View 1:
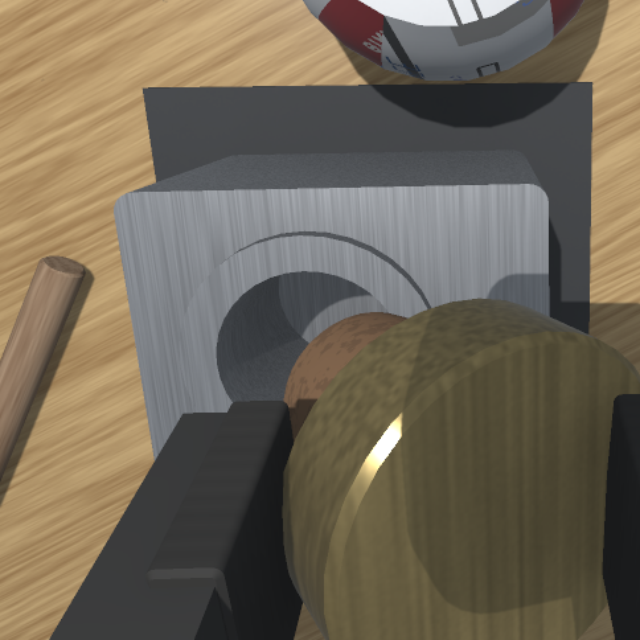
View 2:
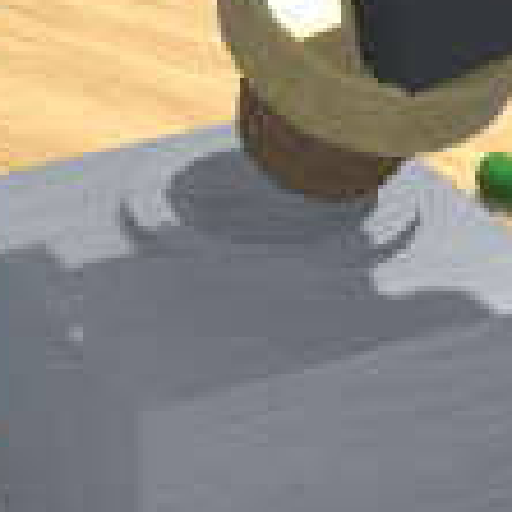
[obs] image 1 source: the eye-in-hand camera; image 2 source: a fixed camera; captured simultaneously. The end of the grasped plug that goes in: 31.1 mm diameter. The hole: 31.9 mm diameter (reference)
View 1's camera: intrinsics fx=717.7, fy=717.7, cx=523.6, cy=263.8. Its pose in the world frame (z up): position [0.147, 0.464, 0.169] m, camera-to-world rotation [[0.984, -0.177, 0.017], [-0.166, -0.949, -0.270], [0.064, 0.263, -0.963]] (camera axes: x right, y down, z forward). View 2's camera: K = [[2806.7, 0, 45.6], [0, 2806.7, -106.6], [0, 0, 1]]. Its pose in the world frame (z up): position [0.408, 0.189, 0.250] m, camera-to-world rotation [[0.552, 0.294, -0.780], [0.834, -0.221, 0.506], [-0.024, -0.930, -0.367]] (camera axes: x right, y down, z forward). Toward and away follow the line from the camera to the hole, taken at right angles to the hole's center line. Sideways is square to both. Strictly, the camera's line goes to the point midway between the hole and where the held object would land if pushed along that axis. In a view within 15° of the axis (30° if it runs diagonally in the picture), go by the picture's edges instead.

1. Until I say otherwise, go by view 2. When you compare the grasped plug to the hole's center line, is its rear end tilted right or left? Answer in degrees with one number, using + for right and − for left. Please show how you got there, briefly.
Leading end at [319, 129]
20 mm back along its center line: [356, 51]
If it were straight, that would be at [320, 3]
The difference has a component of 35.3 px right
At about 7.13 px/mm, that's 35.3 / 7.13 = 5.0 mm
Its rear end leans asin(5.0 / 20) = 14° that way, so its leading end points left
Answer: 14
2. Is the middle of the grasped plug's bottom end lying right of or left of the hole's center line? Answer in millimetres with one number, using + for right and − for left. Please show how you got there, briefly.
Leading end at [319, 129], hole at [272, 194]
Gap along the axis ≈ 15.6 mm
Pushed straight in, it lands at [317, 224]
Its miss has a component of 45.7 px right
Scale that way ≈ 6.75 px/mm
Offset = 45.7 / 6.75 = 6.8 mm
Answer: 6.8
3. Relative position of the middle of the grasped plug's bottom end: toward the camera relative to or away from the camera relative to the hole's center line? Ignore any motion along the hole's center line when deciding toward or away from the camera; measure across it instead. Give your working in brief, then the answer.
View 2: leading end at [319, 129], hole at [272, 194]
View 1: leading end at [365, 390], hole at [311, 360]
Let g be the gap along the axis, d the offset away from view 2's camera, and s the offset to the right in view 2
s ≈ 6.8 mm
In view 2 it looks 9.4 mm out along the axis: 0.89 g + 0.46 d = 9.4
In view 1 it looks 9.1 mm across the axis (right is positive): -1.0 d - 0.04 s = 9.1
Solving: g = 15.4 mm, d = -9.4 mm
Answer: Toward
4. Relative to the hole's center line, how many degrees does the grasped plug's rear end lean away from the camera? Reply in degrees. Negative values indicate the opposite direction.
-29
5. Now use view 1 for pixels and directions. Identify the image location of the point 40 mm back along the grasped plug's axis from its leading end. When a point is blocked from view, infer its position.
[518, 524]
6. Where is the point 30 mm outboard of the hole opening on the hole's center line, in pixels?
[261, 449]
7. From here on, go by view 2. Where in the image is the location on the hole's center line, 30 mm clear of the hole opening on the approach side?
[273, 11]
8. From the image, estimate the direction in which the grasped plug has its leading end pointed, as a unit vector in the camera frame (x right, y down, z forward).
[-0.19, 0.61, 0.77]
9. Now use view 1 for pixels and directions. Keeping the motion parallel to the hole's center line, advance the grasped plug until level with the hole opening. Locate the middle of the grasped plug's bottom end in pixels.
[378, 351]
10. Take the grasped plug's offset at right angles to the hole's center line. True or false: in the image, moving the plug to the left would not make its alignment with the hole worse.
True
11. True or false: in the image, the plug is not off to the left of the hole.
True
